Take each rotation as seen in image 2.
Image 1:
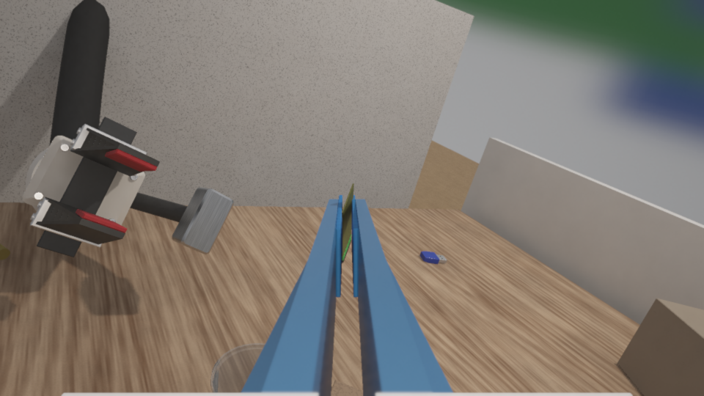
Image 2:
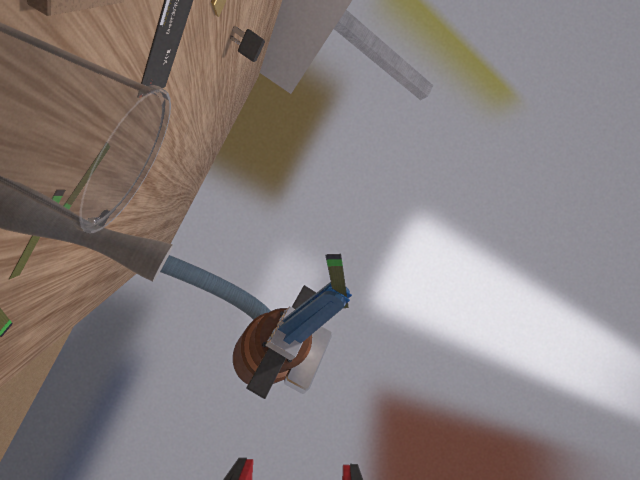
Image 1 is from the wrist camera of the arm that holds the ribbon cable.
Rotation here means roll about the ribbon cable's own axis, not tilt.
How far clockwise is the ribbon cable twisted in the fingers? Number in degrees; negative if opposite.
-20
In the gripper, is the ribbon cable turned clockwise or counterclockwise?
Counterclockwise
